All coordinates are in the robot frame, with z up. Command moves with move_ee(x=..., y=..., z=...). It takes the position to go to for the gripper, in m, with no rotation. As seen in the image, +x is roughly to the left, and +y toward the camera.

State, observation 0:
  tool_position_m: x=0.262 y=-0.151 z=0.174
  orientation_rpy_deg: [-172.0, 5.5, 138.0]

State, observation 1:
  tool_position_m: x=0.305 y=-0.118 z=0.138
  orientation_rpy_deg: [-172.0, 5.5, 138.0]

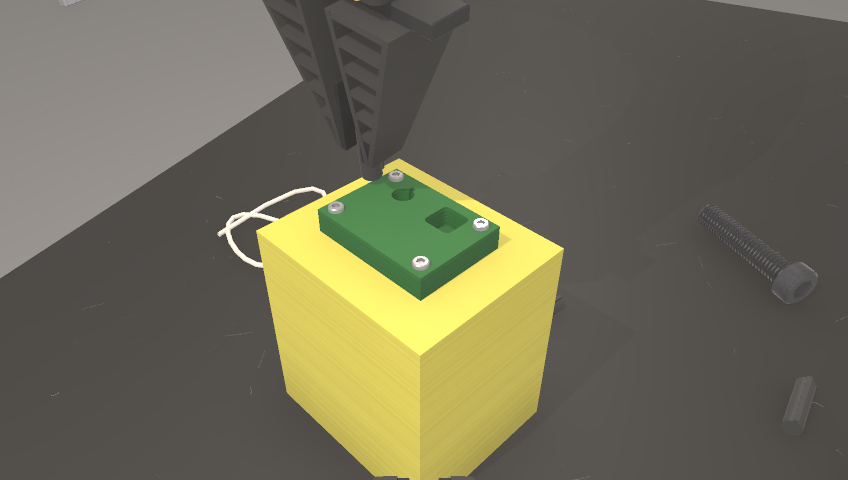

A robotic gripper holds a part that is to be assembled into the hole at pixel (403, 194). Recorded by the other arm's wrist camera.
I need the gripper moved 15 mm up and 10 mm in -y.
move_ee(x=0.305, y=-0.128, z=0.153)
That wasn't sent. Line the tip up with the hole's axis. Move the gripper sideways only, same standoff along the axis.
move_ee(x=0.291, y=-0.108, z=0.138)
